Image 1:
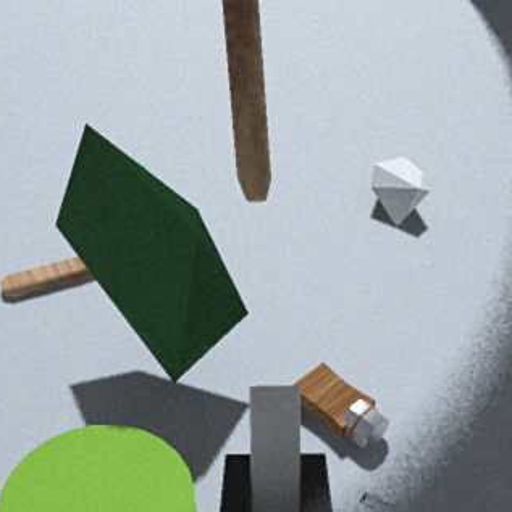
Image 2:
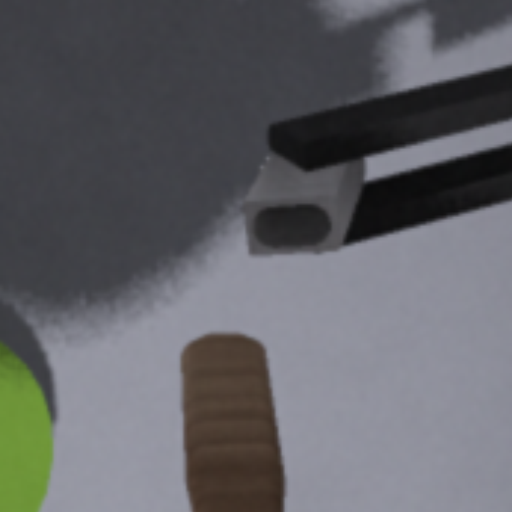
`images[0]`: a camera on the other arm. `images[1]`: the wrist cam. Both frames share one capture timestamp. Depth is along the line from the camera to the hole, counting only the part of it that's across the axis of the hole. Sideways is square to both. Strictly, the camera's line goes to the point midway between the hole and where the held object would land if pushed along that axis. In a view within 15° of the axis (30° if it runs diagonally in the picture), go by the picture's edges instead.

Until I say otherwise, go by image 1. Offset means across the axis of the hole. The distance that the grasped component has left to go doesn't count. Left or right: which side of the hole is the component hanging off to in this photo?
left

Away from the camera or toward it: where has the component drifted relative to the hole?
Away from it

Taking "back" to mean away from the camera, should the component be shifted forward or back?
forward

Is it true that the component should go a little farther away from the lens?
No

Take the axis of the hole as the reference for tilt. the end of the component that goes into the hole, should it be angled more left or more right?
left

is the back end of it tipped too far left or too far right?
left

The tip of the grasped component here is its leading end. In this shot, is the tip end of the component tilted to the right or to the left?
It's tilted to the right.

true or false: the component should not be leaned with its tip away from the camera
true

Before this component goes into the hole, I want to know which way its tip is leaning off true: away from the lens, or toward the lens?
Away from the lens

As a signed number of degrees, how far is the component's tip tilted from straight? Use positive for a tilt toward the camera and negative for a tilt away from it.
-14°
